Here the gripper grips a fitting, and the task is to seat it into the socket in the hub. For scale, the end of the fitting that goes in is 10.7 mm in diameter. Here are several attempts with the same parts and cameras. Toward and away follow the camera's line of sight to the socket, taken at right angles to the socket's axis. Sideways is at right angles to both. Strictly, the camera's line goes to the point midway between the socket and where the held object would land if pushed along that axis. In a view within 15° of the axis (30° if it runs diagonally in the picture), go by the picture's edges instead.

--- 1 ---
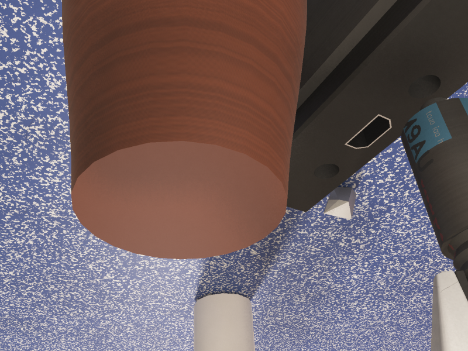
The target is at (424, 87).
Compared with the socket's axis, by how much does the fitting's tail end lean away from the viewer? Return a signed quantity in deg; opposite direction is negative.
0
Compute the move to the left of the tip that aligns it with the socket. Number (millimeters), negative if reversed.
0.2
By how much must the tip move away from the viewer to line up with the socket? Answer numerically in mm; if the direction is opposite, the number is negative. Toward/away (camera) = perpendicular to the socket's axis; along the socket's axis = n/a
0.2
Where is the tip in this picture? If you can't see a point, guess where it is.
(434, 107)
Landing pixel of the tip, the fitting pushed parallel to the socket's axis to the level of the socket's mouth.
(424, 86)
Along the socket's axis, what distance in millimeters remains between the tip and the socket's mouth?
11.5 mm

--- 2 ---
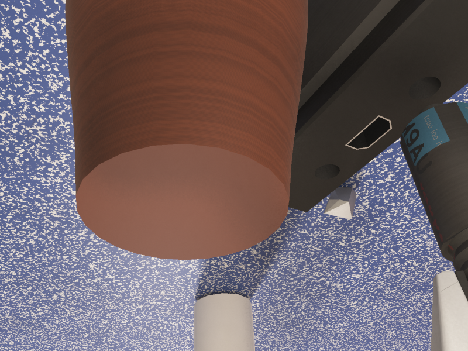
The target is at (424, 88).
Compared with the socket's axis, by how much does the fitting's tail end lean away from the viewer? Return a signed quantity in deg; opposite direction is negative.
-2
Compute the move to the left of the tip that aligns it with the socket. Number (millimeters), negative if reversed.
-1.0
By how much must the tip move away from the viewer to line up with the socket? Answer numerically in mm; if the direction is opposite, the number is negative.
-1.4
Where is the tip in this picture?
(432, 113)
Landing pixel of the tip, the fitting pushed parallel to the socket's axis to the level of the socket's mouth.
(423, 91)
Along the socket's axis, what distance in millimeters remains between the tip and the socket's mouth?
12.1 mm

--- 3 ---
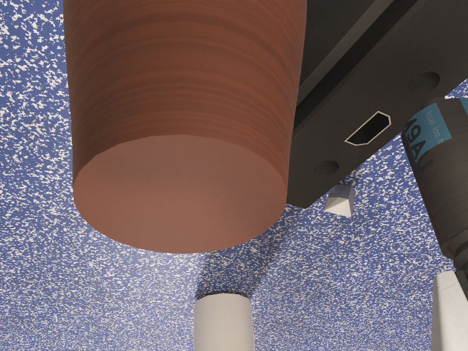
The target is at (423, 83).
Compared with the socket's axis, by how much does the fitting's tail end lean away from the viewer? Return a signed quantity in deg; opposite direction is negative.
0
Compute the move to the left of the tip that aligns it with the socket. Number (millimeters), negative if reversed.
0.0
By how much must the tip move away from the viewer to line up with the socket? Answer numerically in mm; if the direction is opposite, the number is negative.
0.0
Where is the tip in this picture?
(434, 107)
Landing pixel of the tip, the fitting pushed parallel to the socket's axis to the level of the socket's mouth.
(423, 83)
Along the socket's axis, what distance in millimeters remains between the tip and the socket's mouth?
13.1 mm

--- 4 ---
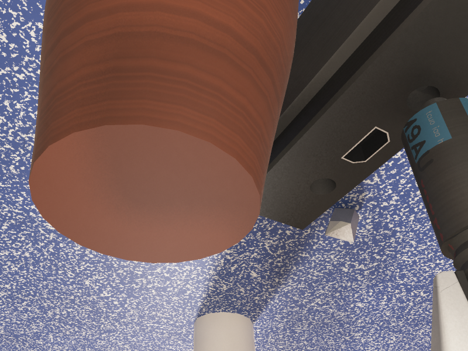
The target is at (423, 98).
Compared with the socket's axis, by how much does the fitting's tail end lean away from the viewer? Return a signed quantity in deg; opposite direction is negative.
4
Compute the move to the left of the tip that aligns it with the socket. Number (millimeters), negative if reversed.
2.3
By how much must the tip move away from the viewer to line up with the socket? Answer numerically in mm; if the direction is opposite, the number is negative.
-3.7
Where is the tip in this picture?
(434, 107)
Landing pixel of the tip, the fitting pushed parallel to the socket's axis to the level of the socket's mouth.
(432, 102)
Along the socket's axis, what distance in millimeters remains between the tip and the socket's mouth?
2.8 mm

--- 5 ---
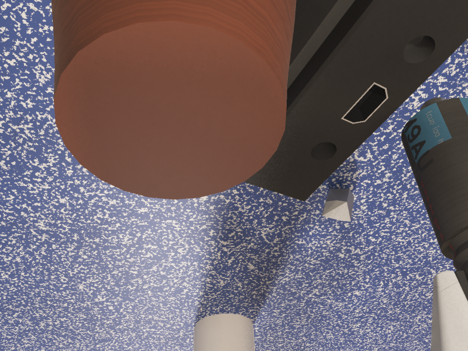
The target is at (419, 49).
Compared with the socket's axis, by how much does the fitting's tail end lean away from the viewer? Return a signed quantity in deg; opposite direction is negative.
3
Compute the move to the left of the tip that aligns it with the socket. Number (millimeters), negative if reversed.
-6.1
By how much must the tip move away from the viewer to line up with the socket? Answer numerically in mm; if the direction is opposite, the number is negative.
-10.5
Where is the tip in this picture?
(434, 107)
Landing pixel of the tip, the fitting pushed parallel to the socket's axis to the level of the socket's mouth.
(415, 75)
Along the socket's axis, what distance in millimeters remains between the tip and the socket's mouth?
20.6 mm

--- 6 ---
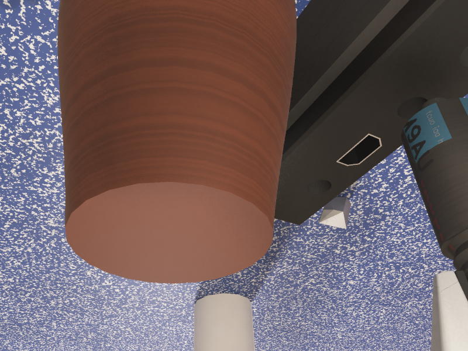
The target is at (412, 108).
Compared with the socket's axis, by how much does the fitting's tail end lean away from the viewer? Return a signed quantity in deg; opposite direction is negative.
0
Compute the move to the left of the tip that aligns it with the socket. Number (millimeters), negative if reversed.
7.1
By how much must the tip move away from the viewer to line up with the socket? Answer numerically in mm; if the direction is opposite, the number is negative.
5.1
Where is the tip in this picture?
(434, 107)
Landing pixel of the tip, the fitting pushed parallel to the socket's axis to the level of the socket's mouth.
(427, 92)
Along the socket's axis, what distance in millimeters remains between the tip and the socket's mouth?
7.9 mm

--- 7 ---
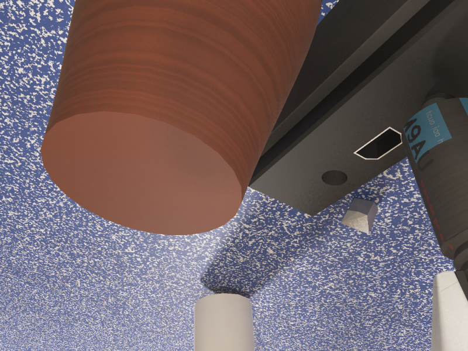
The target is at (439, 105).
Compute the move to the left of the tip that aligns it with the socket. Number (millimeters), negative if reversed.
-1.8
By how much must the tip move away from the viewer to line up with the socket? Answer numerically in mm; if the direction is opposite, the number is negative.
1.1
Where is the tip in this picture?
(434, 107)
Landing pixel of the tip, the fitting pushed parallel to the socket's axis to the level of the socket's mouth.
(433, 104)
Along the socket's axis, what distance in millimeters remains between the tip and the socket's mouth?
1.7 mm

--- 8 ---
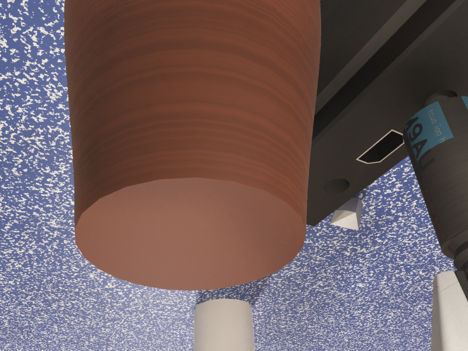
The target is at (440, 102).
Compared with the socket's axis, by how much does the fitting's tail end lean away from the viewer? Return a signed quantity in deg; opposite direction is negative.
1
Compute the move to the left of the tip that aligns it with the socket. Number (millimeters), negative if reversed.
-1.9
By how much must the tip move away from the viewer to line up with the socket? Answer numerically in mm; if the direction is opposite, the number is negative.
1.4
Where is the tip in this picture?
(436, 105)
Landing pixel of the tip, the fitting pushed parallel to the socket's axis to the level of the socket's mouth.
(434, 102)
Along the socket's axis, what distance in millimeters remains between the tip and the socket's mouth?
1.7 mm
